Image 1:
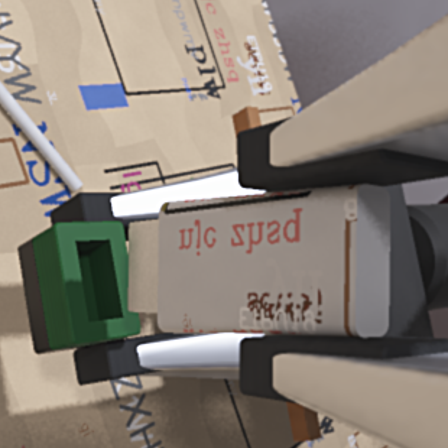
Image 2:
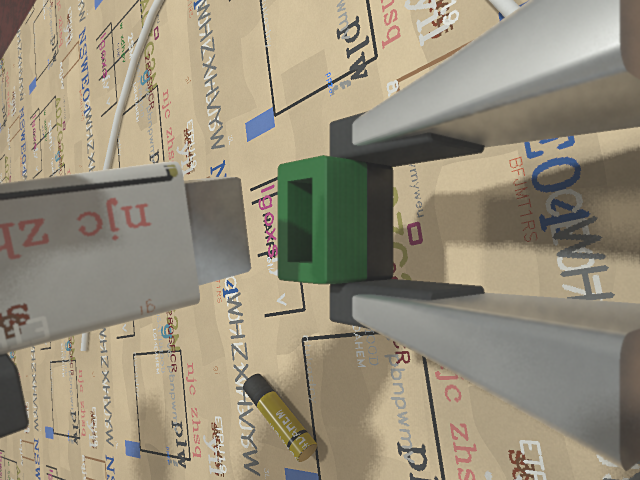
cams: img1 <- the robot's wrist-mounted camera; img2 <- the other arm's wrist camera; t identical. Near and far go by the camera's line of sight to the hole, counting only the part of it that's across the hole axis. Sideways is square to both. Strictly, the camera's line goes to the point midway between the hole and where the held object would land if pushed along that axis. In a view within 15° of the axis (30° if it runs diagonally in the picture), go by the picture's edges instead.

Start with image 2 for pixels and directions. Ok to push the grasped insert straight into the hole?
No. Tilt the grasped insert's back end 11 degrees up in the image, pivoting on its tip. Roll it 5 degrees counterclockwise, as seen from its back end. Shift the grasped insert 1.0 mm up in the image and 1.6 mm away from the camera. Then push it straight in.

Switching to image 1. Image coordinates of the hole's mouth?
(99, 279)

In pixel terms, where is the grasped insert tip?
(145, 267)

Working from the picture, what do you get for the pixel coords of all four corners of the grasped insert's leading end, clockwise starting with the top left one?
(129, 225), (161, 227), (160, 308), (127, 309)

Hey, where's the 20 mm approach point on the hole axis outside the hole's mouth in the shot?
(140, 262)

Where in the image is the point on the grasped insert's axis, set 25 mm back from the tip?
(211, 265)

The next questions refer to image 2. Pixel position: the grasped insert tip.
(234, 223)

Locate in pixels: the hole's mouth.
(299, 221)

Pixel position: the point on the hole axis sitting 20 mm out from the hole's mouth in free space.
(227, 218)

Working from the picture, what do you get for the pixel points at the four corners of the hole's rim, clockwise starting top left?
(287, 181), (312, 177), (312, 263), (287, 262)

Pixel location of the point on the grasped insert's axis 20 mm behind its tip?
(144, 240)

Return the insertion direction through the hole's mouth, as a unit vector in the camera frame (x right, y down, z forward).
[0.74, 0.00, 0.67]

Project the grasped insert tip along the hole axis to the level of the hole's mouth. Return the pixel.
(303, 225)

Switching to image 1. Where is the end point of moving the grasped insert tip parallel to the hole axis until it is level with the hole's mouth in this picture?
(105, 283)
